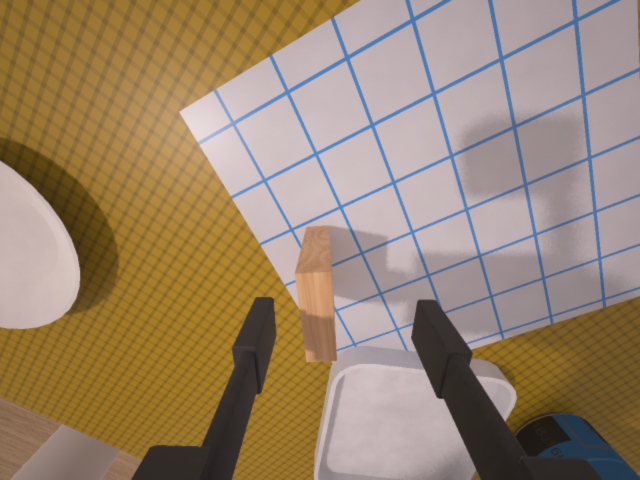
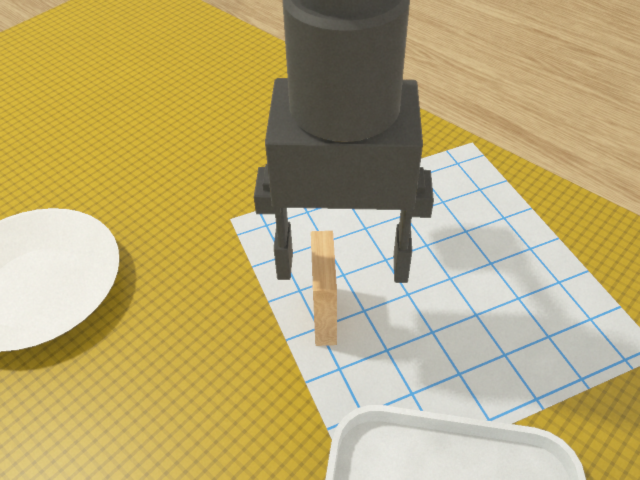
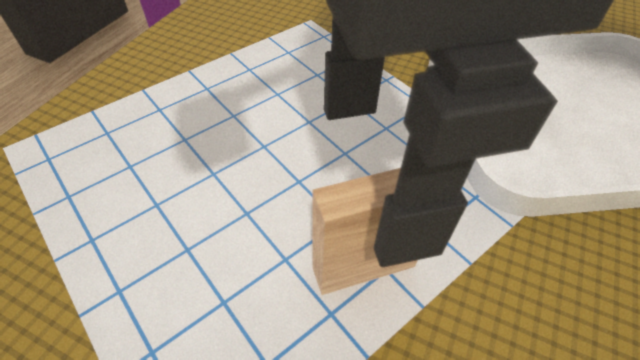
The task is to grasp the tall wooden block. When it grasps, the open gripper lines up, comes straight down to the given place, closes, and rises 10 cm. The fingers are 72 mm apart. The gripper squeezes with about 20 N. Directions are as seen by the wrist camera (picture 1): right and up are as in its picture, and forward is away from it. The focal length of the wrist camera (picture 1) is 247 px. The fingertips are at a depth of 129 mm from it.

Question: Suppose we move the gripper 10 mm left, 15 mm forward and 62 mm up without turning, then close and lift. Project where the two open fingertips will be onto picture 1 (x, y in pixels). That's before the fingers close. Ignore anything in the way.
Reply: [263, 203] and [386, 204]

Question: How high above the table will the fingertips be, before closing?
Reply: 30 mm

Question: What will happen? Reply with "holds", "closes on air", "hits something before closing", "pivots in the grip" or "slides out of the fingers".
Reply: closes on air

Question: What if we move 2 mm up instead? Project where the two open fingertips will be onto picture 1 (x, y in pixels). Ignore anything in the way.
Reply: [275, 313] and [413, 316]

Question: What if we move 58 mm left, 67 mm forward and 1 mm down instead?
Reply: [217, 292] and [307, 293]
